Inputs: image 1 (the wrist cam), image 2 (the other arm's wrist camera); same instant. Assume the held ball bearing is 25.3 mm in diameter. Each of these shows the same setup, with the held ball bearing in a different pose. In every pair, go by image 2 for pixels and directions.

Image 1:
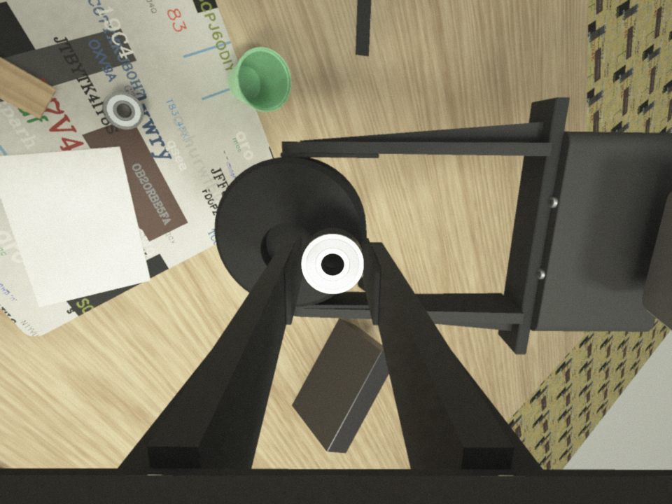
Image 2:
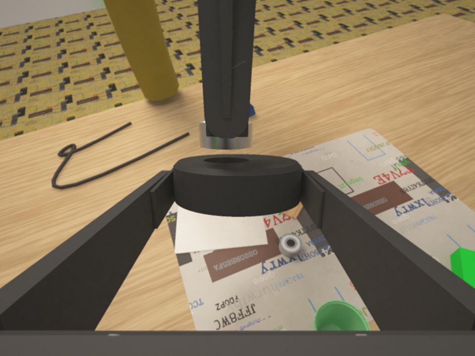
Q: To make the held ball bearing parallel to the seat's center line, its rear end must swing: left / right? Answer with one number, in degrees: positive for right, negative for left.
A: 0
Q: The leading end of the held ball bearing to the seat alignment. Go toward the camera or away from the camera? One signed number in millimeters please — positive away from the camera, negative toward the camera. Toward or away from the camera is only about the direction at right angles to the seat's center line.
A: 21.0
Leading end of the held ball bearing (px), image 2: (225, 145)
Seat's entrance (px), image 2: (226, 160)
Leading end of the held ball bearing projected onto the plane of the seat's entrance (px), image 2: (226, 165)

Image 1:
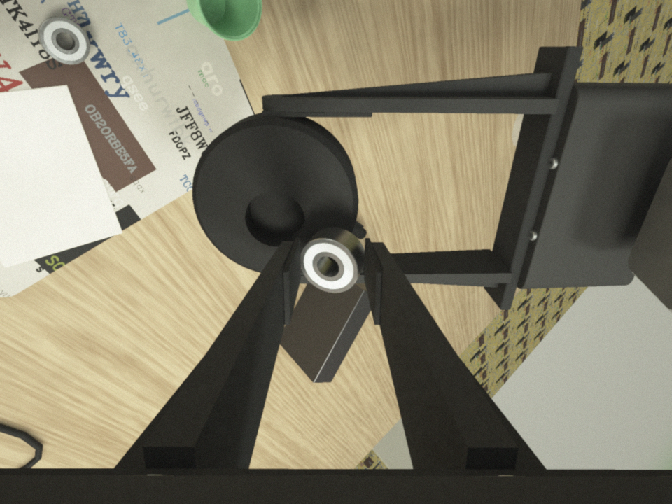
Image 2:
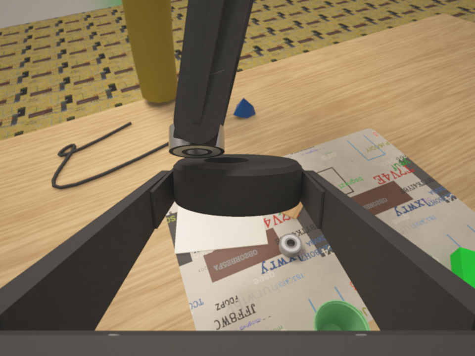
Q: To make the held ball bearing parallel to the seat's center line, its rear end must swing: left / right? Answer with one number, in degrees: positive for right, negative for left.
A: 1
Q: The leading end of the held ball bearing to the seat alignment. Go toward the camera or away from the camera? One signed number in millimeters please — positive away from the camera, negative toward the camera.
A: 25.4
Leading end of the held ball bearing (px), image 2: (197, 152)
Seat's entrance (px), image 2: (226, 160)
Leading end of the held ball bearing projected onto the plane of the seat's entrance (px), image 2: (197, 167)

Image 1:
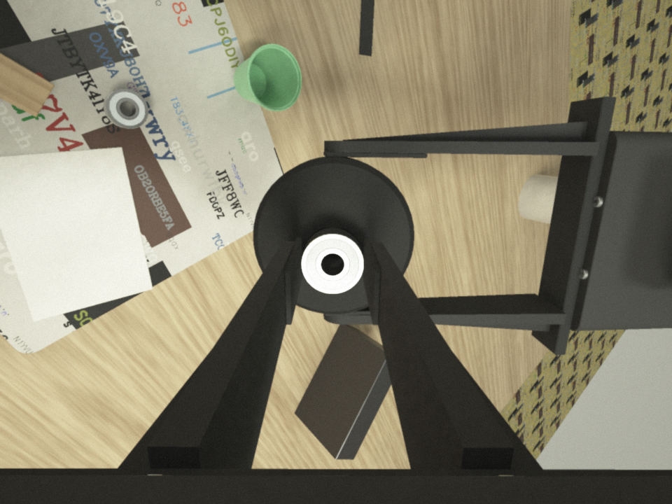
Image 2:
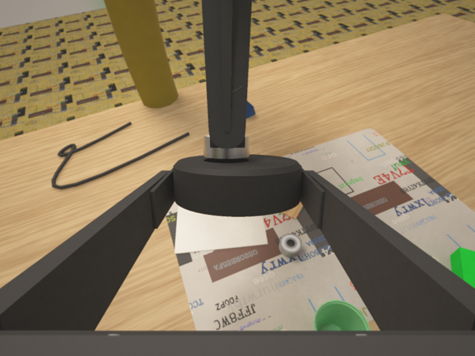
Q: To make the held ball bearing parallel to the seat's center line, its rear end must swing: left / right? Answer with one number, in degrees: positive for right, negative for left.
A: 0
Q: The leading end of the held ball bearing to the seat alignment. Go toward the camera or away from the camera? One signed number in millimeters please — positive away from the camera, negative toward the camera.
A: 0.0
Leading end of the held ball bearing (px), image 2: (226, 155)
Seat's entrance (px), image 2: (226, 160)
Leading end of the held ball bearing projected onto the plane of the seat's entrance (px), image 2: (226, 160)
